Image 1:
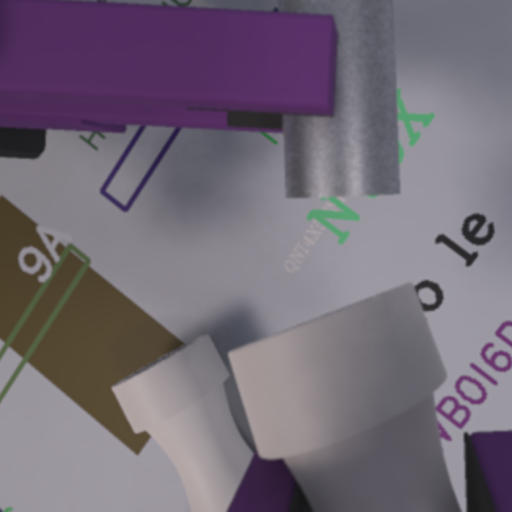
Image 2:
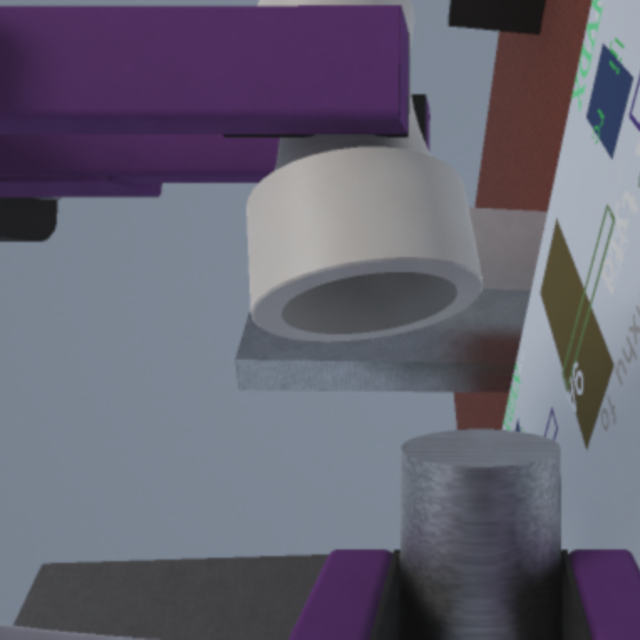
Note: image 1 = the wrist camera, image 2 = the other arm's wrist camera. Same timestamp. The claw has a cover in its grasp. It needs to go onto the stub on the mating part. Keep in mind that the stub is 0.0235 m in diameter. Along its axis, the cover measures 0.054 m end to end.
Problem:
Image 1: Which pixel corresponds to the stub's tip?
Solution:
(343, 196)
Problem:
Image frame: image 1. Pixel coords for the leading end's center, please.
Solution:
(323, 315)
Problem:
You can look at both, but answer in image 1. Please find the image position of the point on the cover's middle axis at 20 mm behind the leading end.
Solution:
(362, 429)
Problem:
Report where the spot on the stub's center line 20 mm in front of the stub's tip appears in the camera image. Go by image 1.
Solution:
(347, 292)
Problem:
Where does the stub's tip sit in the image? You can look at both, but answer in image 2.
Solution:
(480, 445)
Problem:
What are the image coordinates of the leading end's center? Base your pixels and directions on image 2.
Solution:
(371, 306)
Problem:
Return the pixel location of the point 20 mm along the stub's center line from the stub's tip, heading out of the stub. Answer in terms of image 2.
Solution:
(480, 310)
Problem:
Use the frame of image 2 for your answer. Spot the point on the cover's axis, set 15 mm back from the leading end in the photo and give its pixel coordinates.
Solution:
(360, 215)
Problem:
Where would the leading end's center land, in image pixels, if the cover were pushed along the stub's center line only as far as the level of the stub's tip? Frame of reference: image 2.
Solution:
(369, 451)
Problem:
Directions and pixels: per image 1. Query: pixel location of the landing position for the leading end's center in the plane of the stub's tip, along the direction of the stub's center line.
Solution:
(318, 197)
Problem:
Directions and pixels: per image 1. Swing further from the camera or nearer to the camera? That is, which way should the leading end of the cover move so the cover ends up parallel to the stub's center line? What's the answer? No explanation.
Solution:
Nearer
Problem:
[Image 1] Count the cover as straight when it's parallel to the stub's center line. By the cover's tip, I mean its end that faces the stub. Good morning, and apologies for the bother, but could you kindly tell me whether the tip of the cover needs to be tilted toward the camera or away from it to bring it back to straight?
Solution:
Toward
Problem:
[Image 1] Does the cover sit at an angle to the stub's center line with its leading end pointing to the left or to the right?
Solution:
Left
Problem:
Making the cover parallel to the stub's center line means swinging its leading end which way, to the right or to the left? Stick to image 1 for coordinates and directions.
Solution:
Right
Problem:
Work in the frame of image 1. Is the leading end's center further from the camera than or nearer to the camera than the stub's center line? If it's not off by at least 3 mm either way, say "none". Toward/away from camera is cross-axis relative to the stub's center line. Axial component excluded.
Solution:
Nearer
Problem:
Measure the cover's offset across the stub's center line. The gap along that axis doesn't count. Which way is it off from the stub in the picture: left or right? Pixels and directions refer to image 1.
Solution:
Left
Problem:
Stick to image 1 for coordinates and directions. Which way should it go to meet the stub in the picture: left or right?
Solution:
Right
